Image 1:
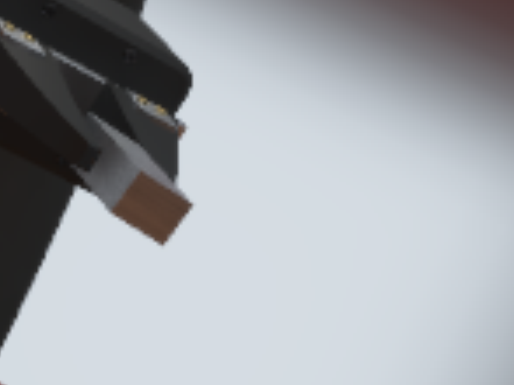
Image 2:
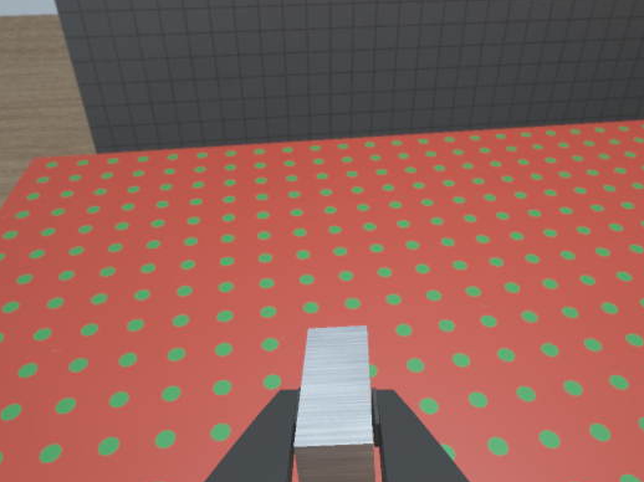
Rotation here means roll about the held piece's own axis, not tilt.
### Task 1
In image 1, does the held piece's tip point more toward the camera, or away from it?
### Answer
Toward

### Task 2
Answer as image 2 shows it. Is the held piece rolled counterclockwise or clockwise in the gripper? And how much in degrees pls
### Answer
5 degrees counterclockwise

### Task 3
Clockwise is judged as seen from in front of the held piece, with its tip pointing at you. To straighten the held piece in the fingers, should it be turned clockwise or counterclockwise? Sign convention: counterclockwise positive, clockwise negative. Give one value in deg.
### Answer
5

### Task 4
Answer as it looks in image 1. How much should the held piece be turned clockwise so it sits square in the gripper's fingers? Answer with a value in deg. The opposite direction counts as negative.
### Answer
-5
